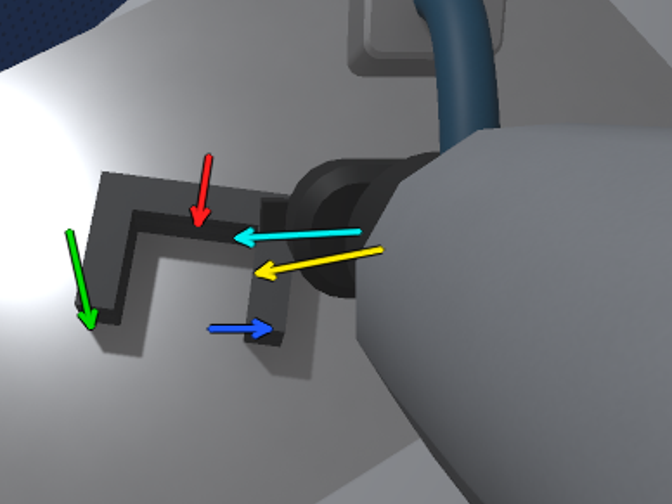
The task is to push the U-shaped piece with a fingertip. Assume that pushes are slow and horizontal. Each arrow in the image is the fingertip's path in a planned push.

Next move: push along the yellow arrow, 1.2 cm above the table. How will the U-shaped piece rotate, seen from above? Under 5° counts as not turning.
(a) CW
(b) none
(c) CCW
a

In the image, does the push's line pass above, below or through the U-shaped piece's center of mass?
Below it

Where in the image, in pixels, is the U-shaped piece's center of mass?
[193, 244]

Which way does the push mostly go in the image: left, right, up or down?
left
